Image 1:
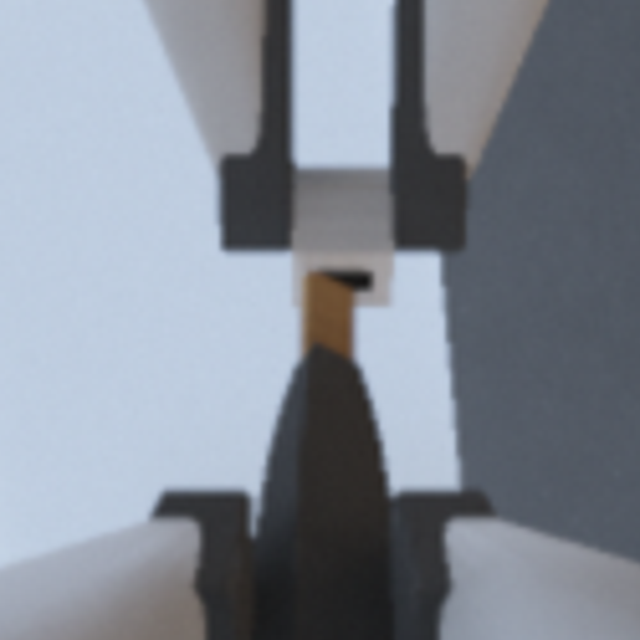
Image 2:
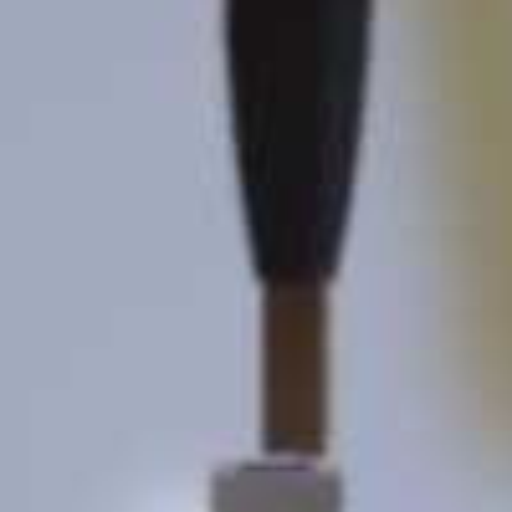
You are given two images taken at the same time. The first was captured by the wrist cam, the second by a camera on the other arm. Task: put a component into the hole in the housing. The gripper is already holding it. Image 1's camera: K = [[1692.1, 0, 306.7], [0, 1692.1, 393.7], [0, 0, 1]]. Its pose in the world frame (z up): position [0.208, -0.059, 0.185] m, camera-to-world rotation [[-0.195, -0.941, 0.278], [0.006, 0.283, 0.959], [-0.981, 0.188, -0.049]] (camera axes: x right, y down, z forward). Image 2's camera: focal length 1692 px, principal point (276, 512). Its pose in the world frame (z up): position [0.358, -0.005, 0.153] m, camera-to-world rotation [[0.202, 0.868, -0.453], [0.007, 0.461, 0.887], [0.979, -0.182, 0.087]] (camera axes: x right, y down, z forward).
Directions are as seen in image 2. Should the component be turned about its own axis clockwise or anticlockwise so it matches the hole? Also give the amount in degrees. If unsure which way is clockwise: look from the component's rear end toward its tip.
Anticlockwise, 32°
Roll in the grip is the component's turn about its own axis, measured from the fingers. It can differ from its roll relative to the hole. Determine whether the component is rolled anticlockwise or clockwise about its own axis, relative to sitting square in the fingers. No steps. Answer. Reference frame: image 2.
Clockwise
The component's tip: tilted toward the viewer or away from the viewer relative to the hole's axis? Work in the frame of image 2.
Toward
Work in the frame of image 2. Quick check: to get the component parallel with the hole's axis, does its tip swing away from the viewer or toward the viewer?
Away
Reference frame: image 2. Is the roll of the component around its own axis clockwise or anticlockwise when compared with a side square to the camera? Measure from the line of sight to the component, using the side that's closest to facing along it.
Clockwise
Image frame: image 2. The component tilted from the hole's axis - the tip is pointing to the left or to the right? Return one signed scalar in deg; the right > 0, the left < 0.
0
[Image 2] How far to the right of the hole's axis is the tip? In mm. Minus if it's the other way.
1.8
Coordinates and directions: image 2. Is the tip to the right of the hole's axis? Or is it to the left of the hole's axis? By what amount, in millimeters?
Right, 1.8 mm
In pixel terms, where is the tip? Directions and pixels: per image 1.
(328, 286)
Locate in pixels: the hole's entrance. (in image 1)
(342, 281)
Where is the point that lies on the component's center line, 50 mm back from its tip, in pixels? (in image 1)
(323, 565)
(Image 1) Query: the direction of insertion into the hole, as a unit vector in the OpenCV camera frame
[0.01, -0.57, 0.82]
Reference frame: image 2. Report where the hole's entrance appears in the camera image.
(276, 467)
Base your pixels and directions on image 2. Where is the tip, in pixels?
(294, 455)
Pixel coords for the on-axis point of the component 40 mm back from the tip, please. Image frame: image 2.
(297, 33)
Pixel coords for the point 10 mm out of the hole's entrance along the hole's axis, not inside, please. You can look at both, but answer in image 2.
(276, 365)
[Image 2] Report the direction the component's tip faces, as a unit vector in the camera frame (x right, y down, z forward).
[-0.01, 0.99, 0.14]
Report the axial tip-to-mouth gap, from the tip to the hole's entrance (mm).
1.1 mm
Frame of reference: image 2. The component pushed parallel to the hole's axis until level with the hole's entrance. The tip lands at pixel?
(294, 467)
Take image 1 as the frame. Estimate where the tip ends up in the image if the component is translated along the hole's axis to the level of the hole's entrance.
(328, 281)
